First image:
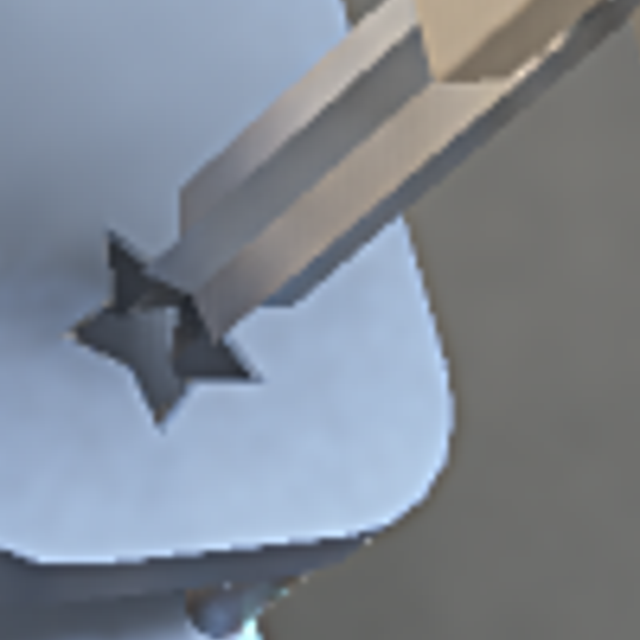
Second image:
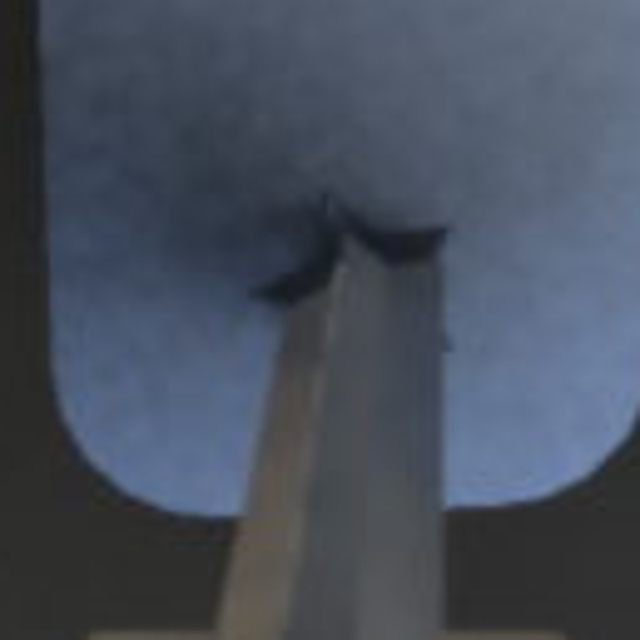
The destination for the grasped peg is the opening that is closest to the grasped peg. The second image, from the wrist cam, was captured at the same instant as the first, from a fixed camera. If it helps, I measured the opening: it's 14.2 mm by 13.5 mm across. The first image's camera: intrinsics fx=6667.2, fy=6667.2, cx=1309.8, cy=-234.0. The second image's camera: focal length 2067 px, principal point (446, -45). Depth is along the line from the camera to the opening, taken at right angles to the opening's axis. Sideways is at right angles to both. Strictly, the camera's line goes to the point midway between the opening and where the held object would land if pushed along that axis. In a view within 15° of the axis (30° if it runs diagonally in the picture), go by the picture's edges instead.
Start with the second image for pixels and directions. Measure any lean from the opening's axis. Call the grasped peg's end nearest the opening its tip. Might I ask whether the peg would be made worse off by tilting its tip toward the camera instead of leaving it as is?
Yes

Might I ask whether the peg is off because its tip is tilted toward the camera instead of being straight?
Yes

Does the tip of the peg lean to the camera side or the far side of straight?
It leans to the camera side, by 2°.

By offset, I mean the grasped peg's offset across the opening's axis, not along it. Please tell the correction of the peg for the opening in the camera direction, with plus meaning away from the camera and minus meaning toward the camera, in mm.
+1.1 mm

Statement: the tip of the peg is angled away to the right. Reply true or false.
true
